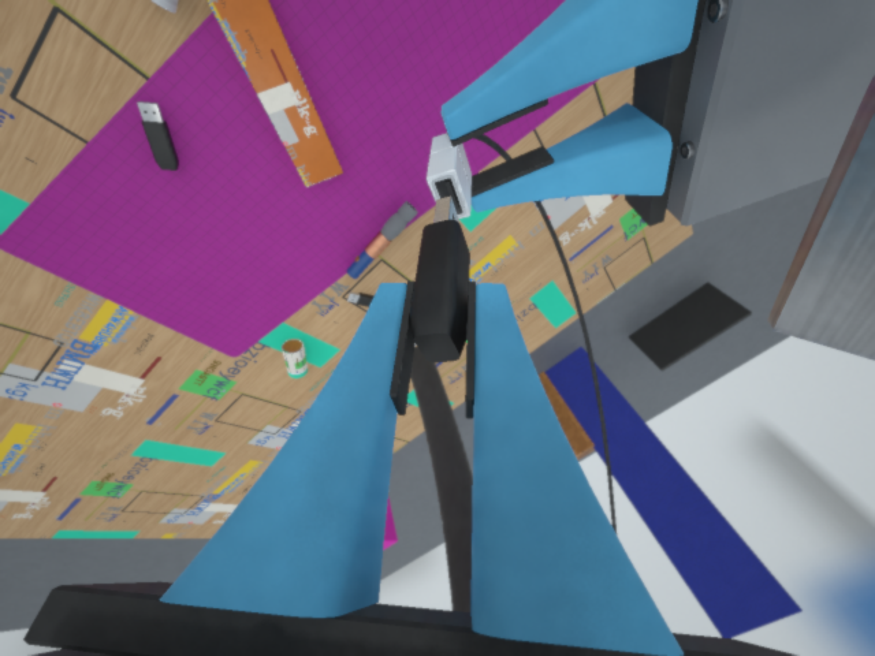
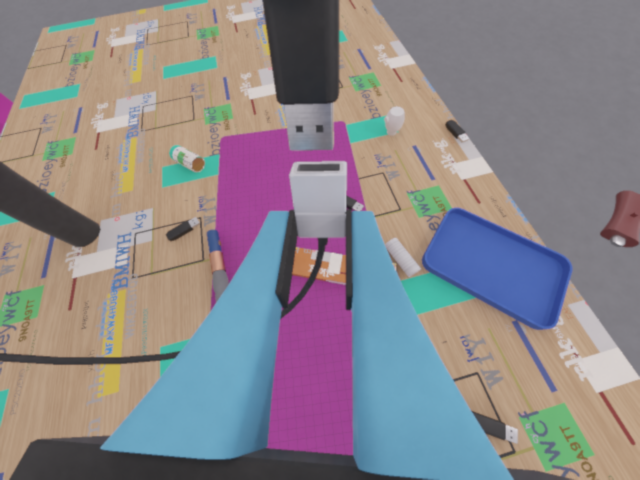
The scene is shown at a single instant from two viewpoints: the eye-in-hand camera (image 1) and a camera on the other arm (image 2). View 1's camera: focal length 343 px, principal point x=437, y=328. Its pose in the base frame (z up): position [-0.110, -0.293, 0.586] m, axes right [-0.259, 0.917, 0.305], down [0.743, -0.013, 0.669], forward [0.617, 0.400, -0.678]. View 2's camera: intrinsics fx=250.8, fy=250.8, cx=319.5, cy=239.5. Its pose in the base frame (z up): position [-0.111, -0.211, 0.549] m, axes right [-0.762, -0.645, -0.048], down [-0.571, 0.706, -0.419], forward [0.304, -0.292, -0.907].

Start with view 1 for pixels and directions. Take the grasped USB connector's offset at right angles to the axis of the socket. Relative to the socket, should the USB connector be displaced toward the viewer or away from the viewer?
Toward the viewer
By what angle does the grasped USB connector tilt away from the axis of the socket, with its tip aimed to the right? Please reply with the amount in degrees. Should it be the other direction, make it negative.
+0.3
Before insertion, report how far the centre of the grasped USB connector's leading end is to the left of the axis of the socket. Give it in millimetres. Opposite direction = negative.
-0.5
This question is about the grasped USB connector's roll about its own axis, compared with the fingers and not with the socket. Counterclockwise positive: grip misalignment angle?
+14.4°
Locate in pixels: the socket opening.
x=449, y=198
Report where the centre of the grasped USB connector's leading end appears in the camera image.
x=449, y=214
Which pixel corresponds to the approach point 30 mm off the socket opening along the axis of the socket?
x=443, y=269
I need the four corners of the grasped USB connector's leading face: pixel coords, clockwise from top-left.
x=435, y=199, x=451, y=195, x=462, y=229, x=448, y=232
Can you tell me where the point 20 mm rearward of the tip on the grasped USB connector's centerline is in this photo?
x=445, y=262
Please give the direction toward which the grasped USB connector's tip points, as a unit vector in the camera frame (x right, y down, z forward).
[0.08, -0.81, 0.58]
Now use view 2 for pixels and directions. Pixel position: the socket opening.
x=318, y=167
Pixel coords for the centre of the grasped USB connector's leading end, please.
x=312, y=147
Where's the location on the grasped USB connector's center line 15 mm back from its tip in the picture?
x=307, y=85
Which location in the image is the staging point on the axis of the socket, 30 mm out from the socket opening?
x=310, y=37
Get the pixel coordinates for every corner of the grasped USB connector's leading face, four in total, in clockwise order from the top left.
x=292, y=144, x=333, y=144, x=332, y=150, x=289, y=150
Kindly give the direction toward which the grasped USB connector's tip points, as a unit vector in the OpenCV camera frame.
[0.05, 0.75, 0.65]
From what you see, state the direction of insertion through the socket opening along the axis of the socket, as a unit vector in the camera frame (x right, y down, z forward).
[0.05, 0.75, 0.66]
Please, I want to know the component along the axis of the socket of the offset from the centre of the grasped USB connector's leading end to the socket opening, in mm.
6.0
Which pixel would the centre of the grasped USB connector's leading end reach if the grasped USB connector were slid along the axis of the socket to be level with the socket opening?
x=313, y=167
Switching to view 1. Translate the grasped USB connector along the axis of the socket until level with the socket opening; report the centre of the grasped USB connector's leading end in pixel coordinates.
x=450, y=202
